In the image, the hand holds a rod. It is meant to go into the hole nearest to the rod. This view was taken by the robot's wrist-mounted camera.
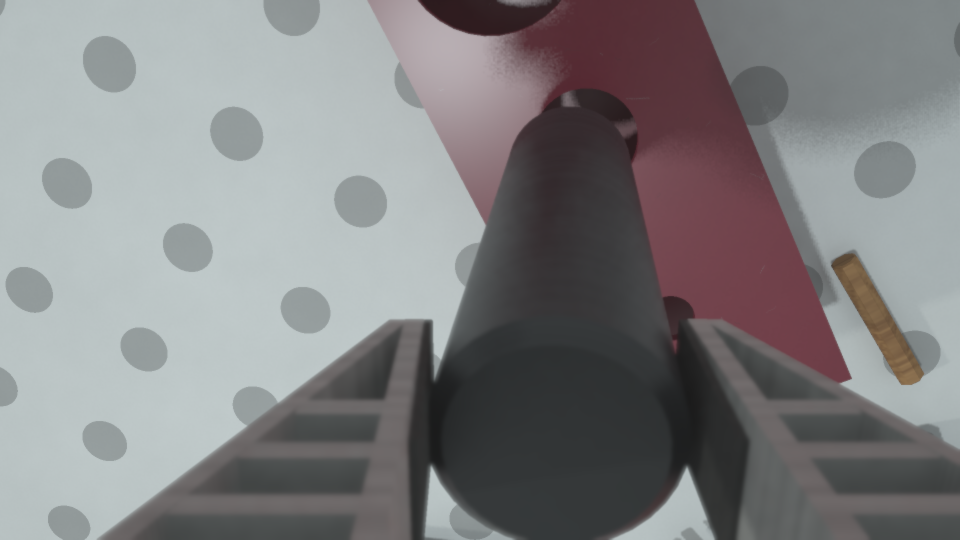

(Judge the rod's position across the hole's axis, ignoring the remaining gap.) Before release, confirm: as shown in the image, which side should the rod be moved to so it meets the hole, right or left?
Right
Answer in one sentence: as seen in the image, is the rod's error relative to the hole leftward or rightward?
Its error is leftward.
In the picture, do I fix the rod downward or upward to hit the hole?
Fix it downward in the picture.
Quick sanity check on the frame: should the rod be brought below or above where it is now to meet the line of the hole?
Below
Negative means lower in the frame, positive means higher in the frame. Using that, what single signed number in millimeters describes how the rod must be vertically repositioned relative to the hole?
-1.4 mm
